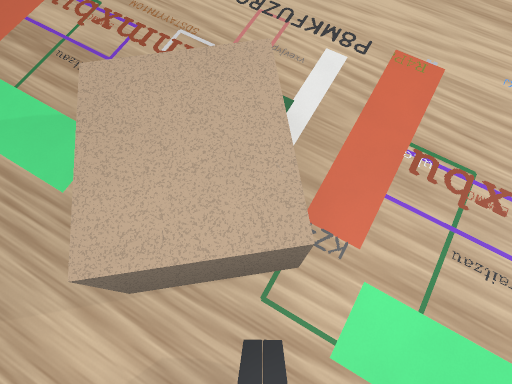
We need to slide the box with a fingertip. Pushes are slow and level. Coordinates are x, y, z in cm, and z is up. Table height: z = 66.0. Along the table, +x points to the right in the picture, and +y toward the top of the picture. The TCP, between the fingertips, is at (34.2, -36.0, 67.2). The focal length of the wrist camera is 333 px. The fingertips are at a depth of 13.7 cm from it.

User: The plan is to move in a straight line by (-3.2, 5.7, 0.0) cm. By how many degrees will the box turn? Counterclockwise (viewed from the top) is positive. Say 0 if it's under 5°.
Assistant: -12
